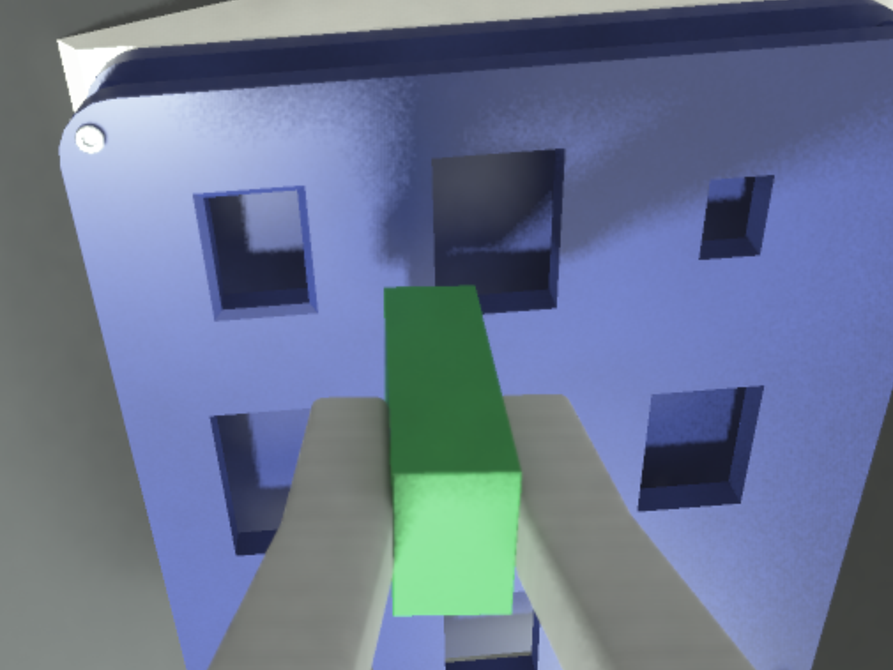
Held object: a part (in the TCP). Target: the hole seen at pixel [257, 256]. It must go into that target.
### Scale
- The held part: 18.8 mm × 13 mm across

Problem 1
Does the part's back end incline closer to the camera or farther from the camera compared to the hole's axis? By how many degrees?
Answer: closer, 5.7°
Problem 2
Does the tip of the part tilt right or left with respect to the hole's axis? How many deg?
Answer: right, 2.6°
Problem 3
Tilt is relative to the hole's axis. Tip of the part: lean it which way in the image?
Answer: Left
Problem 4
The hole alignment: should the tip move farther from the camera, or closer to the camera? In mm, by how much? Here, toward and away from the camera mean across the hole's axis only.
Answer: closer, 6 mm
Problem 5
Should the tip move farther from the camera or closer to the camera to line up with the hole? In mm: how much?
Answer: closer, 6 mm
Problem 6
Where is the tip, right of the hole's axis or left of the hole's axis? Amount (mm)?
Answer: right, 25 mm
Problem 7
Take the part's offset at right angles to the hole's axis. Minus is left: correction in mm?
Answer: -25 mm
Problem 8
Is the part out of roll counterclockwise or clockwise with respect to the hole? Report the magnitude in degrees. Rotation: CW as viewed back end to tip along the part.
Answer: clockwise, 2.9°
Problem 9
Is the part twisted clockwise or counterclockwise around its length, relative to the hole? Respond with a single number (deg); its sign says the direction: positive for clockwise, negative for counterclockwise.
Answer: 2.9
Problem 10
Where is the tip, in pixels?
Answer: [428, 344]
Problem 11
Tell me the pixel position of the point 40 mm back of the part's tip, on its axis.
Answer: [450, 512]
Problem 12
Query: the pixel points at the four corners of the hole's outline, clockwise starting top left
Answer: [202, 201], [297, 193], [309, 307], [221, 314]
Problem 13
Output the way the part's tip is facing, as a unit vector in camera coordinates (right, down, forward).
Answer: [0.00, -0.46, 0.89]
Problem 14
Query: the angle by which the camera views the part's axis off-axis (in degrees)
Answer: 27.8°
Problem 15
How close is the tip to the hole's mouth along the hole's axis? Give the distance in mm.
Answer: 20 mm
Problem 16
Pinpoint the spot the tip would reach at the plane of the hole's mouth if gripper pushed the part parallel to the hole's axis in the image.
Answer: [415, 278]
